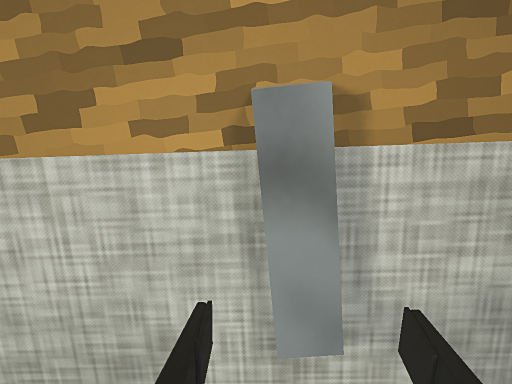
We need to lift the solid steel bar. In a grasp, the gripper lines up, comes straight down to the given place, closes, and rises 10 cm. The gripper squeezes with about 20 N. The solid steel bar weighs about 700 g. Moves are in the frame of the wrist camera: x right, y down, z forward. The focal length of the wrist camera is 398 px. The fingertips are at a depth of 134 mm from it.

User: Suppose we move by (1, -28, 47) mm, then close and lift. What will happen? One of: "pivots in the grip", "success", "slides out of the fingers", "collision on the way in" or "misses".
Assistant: success
